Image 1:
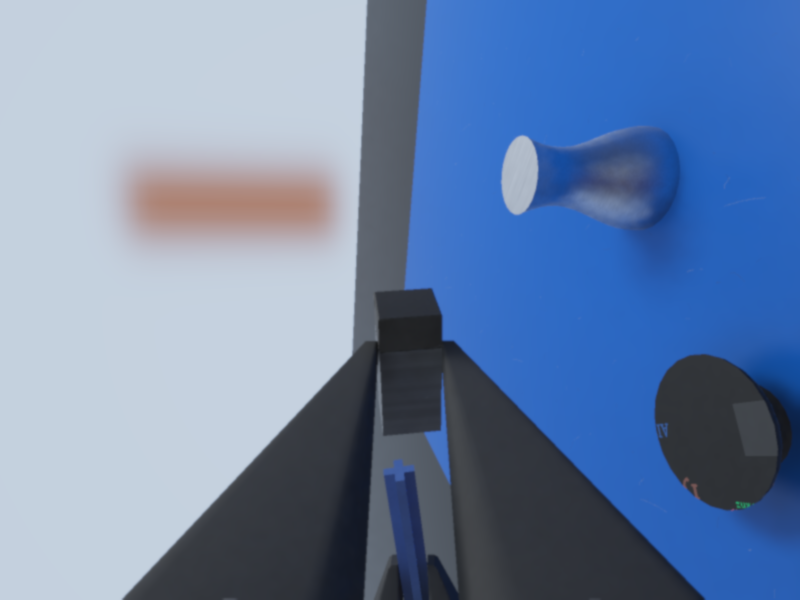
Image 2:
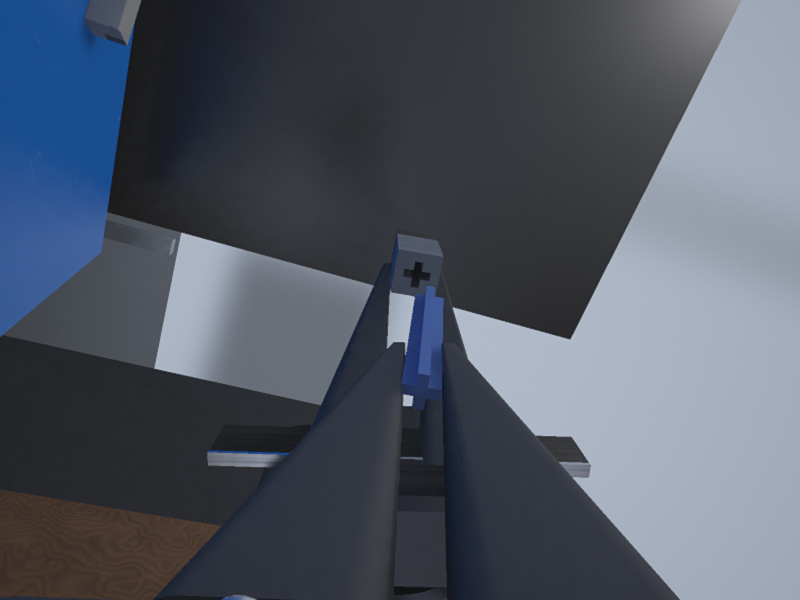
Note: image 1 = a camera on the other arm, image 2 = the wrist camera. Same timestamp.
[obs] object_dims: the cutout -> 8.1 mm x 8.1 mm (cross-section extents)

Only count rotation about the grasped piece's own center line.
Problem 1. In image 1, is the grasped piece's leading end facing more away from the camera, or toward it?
Toward
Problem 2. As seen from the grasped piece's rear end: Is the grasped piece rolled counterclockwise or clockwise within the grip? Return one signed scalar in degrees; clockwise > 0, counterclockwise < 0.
9
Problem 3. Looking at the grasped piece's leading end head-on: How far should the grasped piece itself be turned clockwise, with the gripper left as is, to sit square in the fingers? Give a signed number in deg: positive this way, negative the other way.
9
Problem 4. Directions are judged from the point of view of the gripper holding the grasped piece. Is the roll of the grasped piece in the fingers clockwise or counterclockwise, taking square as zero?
Clockwise
